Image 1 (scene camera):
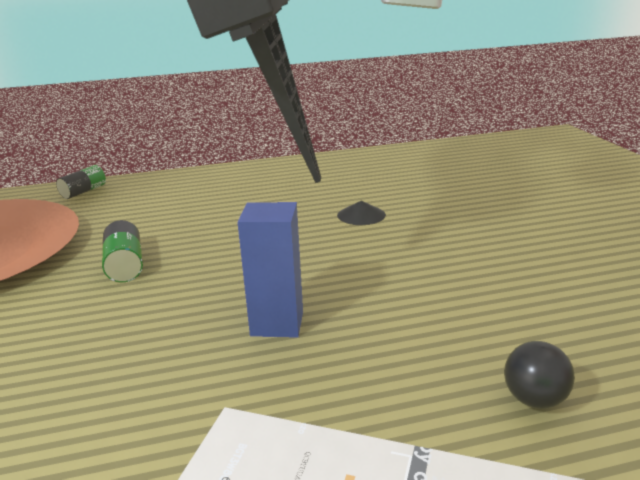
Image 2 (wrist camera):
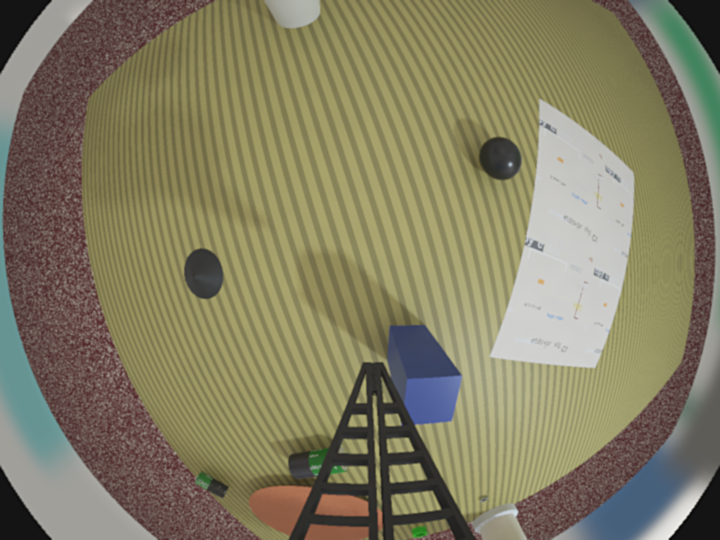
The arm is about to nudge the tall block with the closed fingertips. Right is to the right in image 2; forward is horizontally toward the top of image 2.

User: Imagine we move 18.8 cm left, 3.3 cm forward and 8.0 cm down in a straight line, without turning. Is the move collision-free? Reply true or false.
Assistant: true
